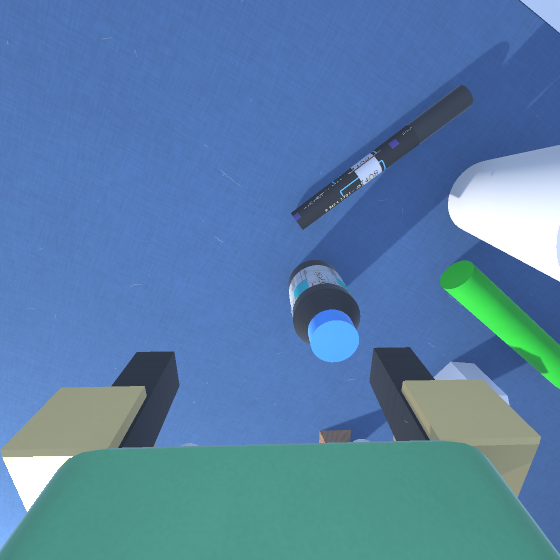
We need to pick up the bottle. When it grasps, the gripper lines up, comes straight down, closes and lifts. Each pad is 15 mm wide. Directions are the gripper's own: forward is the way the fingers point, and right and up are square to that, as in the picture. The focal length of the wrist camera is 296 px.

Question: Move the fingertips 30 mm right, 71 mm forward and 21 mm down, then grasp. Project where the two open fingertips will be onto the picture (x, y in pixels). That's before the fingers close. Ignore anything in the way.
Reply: (263, 324) and (378, 322)

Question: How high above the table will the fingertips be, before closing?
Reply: 74 mm

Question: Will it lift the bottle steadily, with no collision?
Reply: Yes
